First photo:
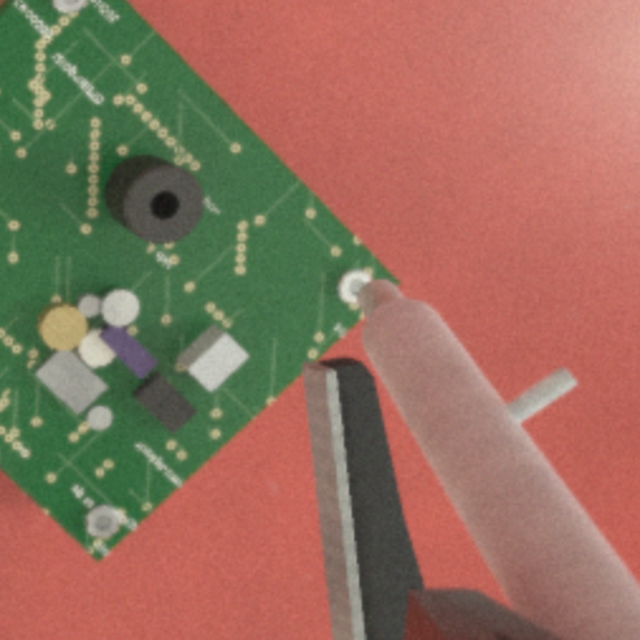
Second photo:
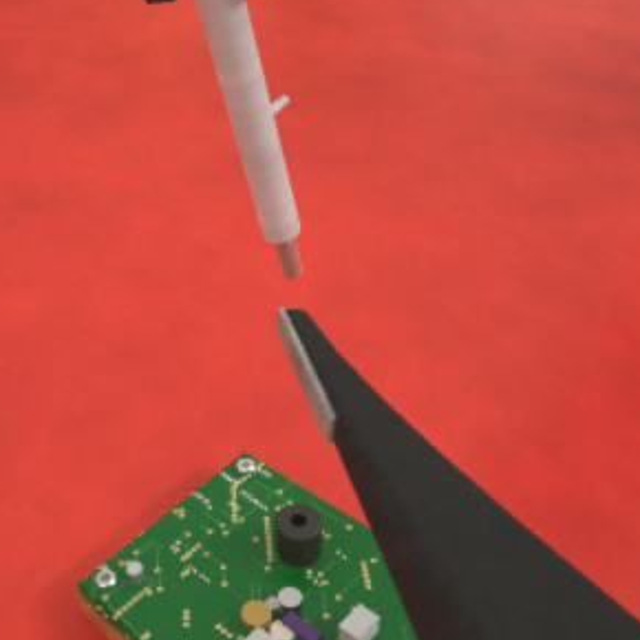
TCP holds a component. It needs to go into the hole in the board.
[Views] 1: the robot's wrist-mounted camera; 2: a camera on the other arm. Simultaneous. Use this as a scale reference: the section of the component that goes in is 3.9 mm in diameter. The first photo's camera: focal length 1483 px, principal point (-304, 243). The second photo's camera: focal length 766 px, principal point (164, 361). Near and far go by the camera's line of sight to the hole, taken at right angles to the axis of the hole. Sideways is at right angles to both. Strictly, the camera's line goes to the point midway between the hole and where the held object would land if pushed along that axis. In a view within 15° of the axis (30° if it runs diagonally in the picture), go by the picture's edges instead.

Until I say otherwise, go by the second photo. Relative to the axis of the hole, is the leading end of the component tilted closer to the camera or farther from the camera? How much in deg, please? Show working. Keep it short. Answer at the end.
If it were straight, the component would be seen about 59° from end-on
It's seen about 52° from end-on
Its back end leans 59 - 52 = 7° closer to the camera, so its leading end points farther from the camera
So: 7° farther
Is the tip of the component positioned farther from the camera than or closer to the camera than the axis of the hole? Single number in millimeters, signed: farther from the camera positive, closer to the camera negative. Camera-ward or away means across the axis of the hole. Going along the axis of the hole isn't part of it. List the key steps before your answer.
The second photo: leading end at (292, 272), hole at (298, 520)
The first photo: leading end at (378, 297), hole at (164, 205)
Let g be the gap along the axis, d the offset away from the second photo's camera, and s the offset to the right in the second photo
s ≈ -0.5 mm
In the second photo it looks 47.5 mm out along the axis: 0.65 g + 0.76 d = 47.5
In the first photo it looks -2.8 mm across the axis (down is positive): -0.9 d - 0.44 s = -2.8
Solving: g = 69.2 mm, d = 3.4 mm
So: 3.4
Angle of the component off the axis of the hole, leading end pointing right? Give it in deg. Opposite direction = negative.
11
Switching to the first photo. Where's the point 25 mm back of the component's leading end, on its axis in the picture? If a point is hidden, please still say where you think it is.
(446, 401)
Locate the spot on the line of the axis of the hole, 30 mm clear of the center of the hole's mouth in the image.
(238, 248)
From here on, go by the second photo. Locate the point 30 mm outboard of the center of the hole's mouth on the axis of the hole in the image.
(297, 430)
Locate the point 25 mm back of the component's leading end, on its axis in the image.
(263, 163)
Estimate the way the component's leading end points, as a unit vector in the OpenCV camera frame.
[0.31, 0.69, 0.65]
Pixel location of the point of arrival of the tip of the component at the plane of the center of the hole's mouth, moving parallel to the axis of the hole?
(296, 509)
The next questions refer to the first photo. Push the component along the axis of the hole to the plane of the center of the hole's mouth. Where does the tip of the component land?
(164, 181)
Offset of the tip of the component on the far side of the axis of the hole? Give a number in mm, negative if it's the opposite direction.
-1.9
